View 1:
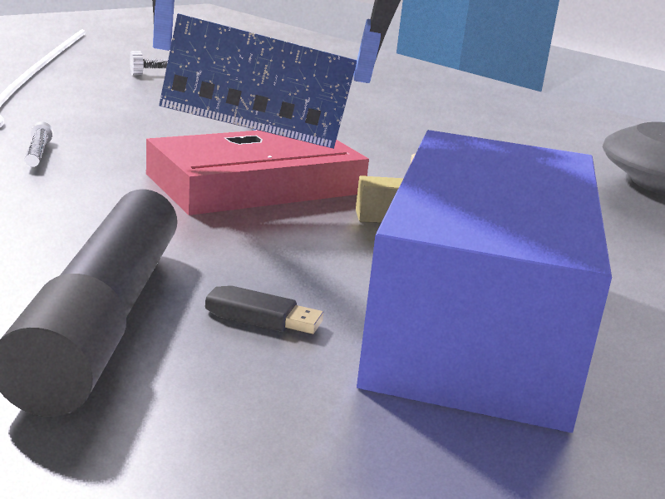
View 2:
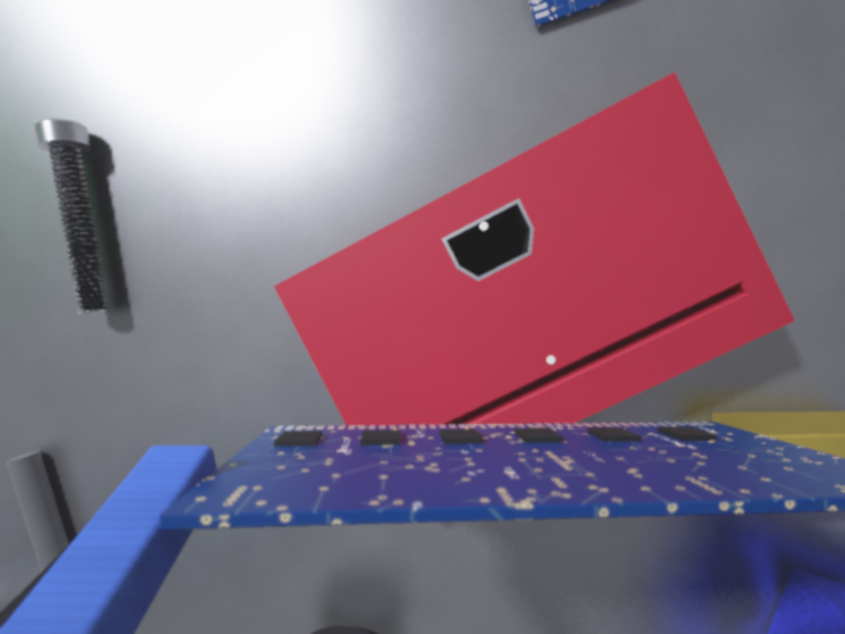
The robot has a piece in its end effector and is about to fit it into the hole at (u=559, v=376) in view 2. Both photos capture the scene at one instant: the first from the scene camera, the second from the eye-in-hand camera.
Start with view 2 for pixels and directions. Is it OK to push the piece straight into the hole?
Not yet. Swing the piece's back end 9.7° to the left and 6.2° toward the bottom of the picture, pivoting on its leading end. Twist it 27.5° anticlockwise, as seen from its back end. Shift the piece 14.8 mm to the right and 7.1 mm toward the top of the picture. Then guide it straight in.
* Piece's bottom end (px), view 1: [247, 127]
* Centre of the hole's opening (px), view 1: [273, 160]
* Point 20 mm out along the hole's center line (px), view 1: [276, 124]
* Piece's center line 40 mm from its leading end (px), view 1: [265, 51]
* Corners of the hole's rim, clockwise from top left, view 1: [194, 166], [344, 152], [346, 153], [196, 168]
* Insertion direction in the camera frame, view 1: [-0.09, 0.91, 0.41]
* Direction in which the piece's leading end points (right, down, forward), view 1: [-0.25, 0.92, 0.29]
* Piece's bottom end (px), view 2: [501, 427]
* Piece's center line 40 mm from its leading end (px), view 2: [572, 490]
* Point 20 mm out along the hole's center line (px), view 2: [576, 396]
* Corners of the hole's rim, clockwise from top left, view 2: [392, 450], [735, 286], [739, 296], [397, 458]
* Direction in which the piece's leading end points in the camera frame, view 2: [-0.09, 0.03, 1.00]
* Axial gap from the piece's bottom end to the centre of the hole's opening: 19.1 mm
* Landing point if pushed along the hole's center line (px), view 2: [497, 403]
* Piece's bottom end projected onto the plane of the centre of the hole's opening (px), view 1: [245, 162]

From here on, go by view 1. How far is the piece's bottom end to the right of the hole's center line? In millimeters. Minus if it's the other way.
-14.8

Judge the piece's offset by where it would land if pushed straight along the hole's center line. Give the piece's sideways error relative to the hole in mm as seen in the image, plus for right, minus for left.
-14.8 mm
